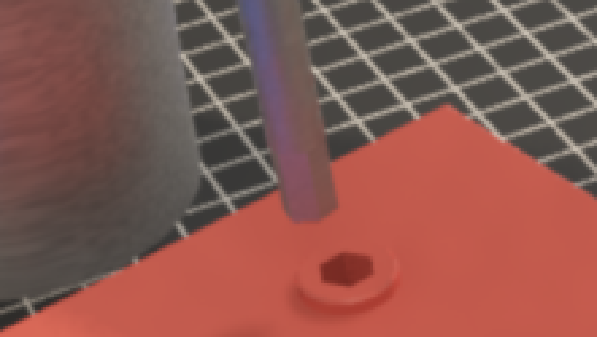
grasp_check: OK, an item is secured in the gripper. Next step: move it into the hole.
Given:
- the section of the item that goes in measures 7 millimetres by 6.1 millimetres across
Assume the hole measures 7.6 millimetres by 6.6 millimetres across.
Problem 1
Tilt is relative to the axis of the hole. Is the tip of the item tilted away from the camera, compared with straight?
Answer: No
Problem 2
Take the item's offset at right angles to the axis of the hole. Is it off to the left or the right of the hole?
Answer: left
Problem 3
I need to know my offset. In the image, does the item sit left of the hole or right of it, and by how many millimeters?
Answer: Left of it, 3.1 mm
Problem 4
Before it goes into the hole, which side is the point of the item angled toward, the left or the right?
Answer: It's angled toward the right.
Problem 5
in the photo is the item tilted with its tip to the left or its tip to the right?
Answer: right
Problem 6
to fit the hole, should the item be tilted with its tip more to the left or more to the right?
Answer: left
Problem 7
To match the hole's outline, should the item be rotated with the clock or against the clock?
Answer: with
